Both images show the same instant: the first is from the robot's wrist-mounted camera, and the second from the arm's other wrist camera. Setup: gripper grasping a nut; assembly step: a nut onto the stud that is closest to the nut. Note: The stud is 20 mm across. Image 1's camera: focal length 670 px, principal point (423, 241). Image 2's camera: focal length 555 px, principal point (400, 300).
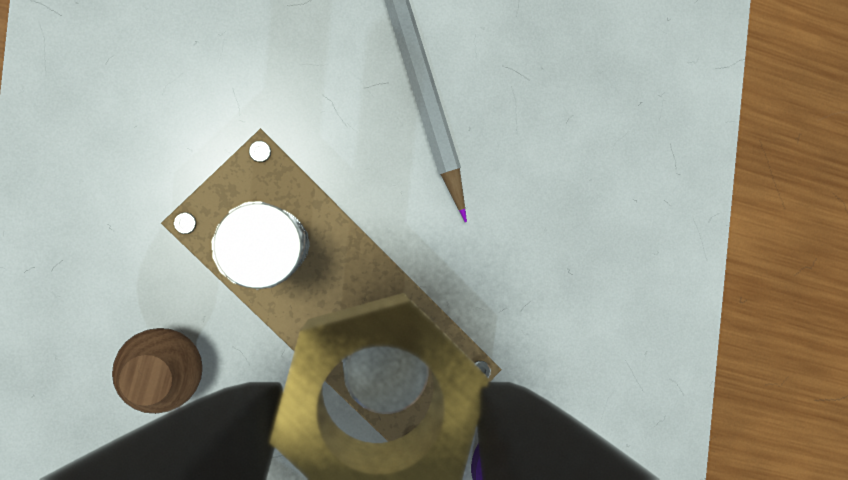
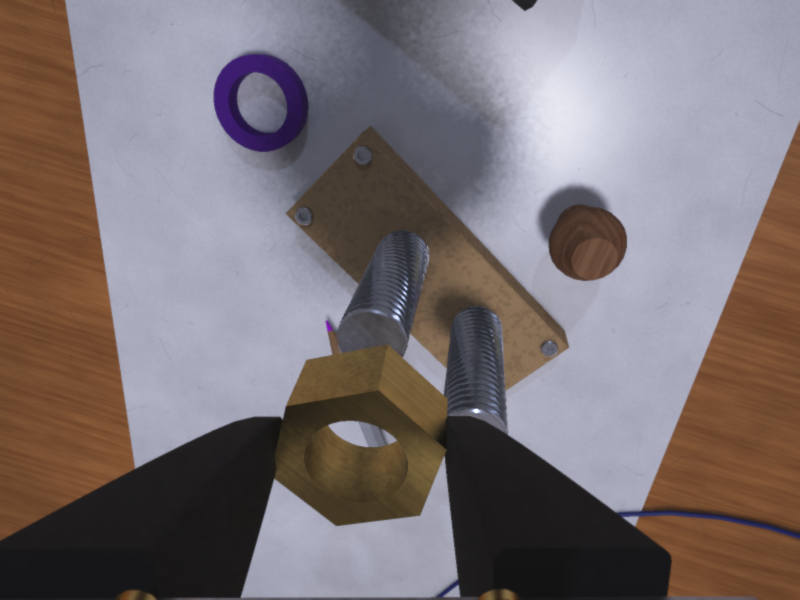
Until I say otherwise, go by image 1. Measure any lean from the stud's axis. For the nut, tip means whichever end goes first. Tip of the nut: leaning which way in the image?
Right

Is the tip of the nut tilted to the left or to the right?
The tip is tilted to the right.

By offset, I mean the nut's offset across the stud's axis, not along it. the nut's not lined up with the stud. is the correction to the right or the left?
to the right

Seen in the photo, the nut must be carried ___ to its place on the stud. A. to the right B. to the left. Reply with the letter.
A

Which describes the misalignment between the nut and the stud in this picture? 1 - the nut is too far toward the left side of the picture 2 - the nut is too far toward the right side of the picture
1

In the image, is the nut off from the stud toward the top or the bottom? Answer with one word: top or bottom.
top

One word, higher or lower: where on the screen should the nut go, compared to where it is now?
lower

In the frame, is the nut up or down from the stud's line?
It's up from the line in the frame.
